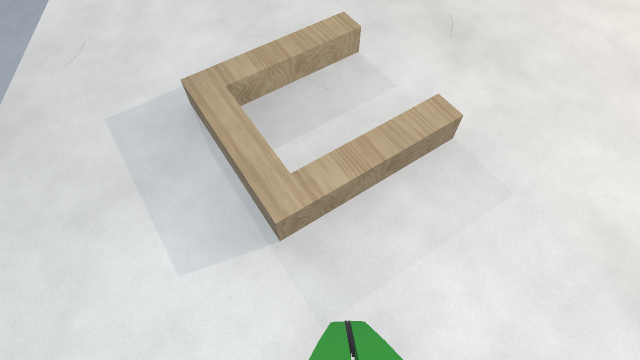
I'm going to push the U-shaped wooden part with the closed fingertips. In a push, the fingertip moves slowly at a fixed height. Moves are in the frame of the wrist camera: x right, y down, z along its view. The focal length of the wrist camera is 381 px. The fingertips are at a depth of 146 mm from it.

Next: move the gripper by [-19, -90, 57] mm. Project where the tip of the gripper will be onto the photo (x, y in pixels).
[304, 115]

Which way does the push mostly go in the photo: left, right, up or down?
up

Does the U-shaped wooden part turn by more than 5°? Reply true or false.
false

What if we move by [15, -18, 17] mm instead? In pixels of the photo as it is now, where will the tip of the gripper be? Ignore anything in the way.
[380, 268]

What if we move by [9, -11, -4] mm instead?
[371, 299]

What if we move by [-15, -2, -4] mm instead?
[308, 323]
